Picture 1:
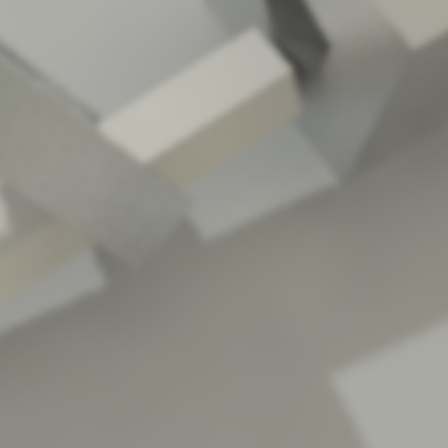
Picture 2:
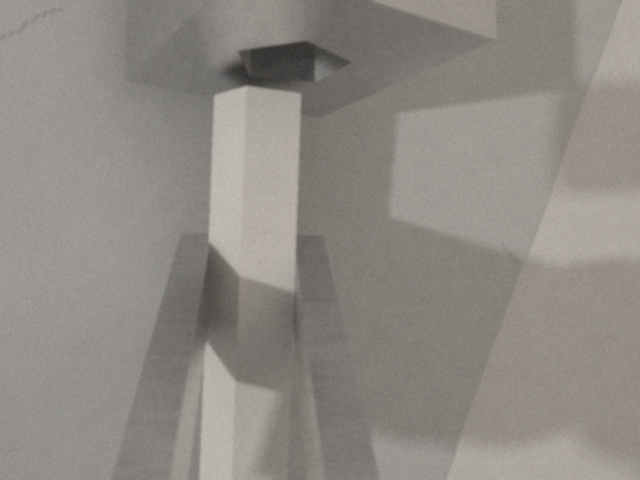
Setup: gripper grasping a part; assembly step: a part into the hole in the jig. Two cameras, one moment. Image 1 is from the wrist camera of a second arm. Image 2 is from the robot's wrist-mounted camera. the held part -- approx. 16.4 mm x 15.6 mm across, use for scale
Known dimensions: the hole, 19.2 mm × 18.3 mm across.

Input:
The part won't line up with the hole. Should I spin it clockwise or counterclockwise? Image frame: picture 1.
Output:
Spin it 27° clockwise.
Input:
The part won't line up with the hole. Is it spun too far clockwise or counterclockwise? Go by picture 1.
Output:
It's spun 27° too far counterclockwise.
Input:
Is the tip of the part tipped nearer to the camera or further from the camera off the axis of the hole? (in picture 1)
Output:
nearer
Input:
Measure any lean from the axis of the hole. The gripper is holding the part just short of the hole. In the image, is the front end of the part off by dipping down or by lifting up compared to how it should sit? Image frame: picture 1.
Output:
up
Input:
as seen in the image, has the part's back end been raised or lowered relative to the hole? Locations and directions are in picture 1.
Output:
it's been lowered.
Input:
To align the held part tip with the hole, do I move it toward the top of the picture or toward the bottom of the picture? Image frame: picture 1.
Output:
up
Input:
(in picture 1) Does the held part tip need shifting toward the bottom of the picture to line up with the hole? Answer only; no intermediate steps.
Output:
no
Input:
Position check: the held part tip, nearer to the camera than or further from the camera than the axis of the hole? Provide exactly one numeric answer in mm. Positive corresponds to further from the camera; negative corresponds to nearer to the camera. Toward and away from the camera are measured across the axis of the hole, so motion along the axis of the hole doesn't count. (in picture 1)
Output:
+11.8
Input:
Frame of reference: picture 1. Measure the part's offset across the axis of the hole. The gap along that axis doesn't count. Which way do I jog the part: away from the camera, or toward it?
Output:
toward
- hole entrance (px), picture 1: [294, 23]
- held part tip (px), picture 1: [272, 70]
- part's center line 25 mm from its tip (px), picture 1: [148, 148]
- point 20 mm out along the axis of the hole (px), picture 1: [191, 81]
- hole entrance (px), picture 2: [292, 63]
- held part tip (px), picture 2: [261, 97]
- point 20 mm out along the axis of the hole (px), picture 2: [290, 180]
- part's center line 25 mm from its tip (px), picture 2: [256, 233]
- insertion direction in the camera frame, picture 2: [0.01, -0.99, 0.11]
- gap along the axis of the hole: 2.4 mm
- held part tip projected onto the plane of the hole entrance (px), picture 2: [261, 85]
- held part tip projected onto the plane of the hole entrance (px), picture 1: [284, 63]
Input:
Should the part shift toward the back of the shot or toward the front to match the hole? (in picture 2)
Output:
Toward the front
